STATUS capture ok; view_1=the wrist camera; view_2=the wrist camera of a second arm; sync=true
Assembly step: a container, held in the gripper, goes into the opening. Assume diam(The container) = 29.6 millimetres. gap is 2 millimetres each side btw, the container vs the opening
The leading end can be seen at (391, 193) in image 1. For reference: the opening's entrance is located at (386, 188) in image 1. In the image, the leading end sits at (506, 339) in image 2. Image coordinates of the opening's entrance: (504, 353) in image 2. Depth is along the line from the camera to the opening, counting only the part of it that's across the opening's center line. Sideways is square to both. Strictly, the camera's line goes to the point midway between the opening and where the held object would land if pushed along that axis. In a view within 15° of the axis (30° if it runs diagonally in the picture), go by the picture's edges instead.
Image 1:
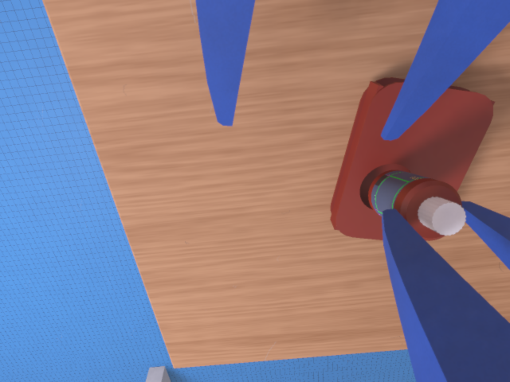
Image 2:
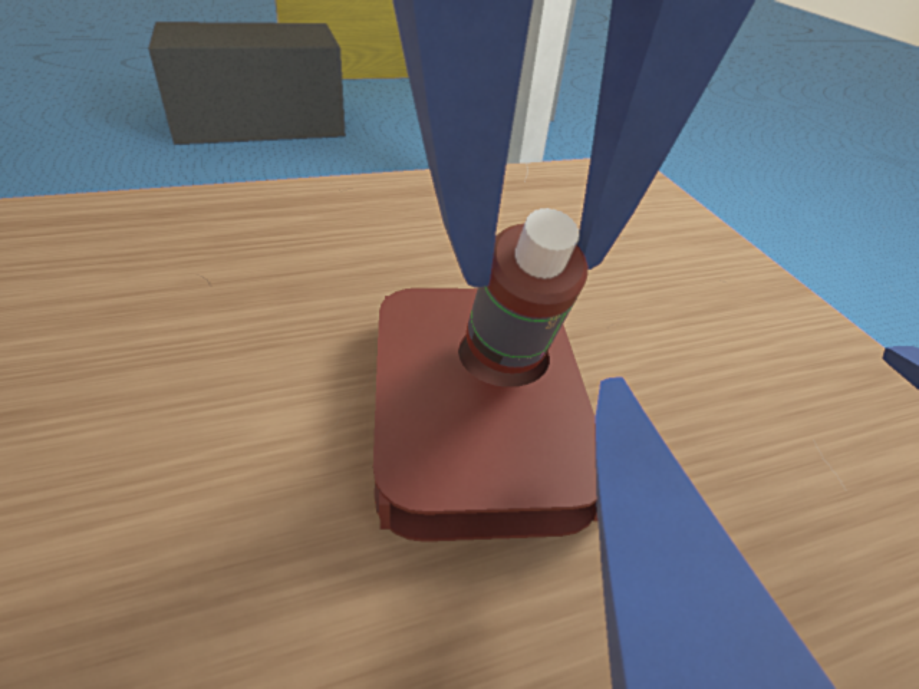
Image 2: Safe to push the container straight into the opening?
No. Tilt the container's rear end 7 deg to the left and 16 deg away from the viewer, pivoting on its leading end. Then push it straight in.
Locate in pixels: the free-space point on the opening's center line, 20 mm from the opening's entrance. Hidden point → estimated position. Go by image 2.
(511, 310)
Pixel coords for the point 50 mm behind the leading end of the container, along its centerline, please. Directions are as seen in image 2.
(544, 247)
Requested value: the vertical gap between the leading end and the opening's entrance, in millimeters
7.2 mm
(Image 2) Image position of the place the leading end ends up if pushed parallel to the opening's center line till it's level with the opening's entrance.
(503, 353)
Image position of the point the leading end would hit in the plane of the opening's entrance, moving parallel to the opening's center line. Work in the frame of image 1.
(386, 188)
